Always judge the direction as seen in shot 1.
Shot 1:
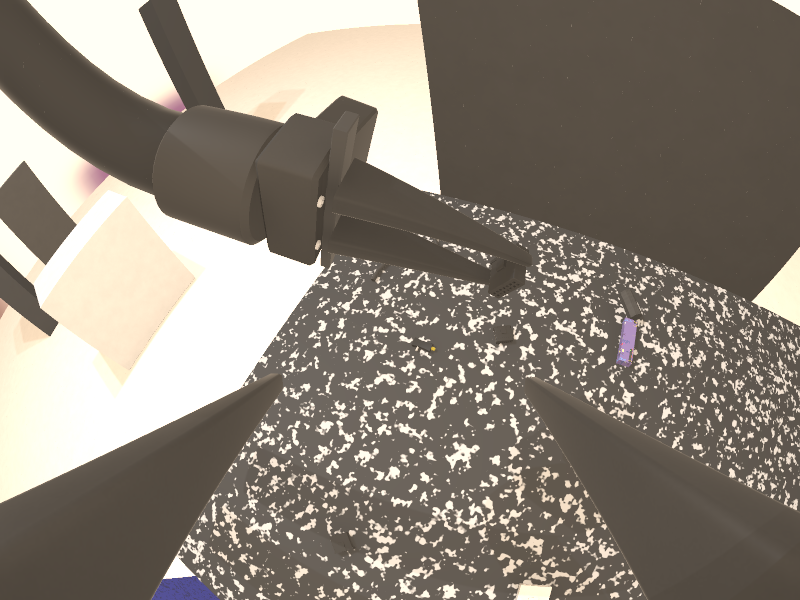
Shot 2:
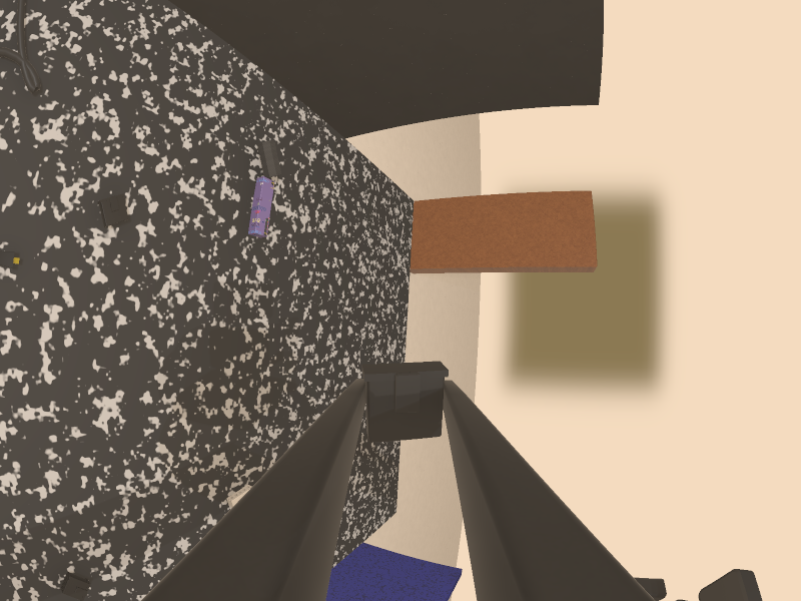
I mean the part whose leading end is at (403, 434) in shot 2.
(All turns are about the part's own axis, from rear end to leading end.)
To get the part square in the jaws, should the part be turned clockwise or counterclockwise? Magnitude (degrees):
counterclockwise, 11°

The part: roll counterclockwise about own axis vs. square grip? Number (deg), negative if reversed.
-11
